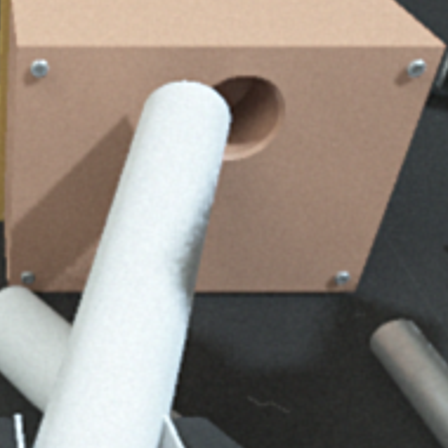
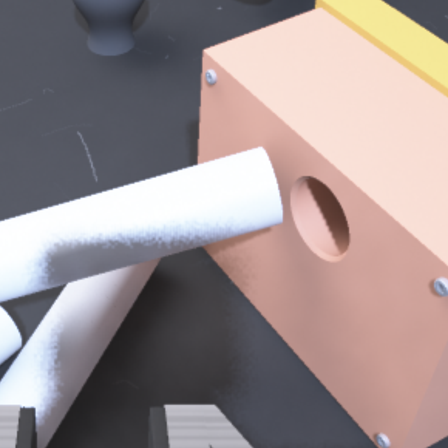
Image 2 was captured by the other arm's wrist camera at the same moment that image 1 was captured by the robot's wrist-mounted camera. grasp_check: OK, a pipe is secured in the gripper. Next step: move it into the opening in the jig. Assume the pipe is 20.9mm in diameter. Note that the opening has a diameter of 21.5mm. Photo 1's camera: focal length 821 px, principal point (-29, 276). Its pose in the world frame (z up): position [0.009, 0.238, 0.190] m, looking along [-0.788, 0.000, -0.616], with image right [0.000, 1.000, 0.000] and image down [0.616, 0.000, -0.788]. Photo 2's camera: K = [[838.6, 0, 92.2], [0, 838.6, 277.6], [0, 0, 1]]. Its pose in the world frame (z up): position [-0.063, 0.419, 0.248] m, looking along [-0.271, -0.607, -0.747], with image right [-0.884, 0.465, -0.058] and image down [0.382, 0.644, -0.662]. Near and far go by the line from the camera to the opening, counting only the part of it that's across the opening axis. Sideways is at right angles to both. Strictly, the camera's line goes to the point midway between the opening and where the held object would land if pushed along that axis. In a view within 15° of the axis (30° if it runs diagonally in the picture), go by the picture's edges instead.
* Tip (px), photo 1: (185, 118)
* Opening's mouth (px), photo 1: (237, 119)
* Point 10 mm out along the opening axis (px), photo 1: (247, 138)
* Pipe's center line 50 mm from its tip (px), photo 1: (147, 261)
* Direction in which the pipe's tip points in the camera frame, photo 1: [0.32, -0.71, 0.62]
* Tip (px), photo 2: (270, 185)
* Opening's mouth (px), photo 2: (318, 219)
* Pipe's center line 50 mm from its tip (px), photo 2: (88, 237)
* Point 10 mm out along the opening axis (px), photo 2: (286, 233)
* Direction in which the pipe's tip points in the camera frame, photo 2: [0.96, -0.27, -0.08]
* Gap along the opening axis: 4.9 mm
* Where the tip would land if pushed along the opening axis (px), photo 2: (285, 179)
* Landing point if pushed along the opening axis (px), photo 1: (181, 109)

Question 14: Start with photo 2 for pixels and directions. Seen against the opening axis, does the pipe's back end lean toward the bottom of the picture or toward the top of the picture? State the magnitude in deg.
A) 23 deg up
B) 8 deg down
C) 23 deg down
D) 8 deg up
D

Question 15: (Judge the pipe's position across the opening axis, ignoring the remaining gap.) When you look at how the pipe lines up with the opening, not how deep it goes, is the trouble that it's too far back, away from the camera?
Yes

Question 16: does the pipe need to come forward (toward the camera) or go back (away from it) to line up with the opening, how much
forward, 6.9 mm

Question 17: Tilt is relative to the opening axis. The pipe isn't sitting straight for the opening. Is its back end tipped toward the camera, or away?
Away

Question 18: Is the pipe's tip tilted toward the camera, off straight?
Yes.

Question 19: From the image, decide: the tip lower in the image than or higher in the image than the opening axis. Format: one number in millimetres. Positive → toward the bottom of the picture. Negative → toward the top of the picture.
-13.1
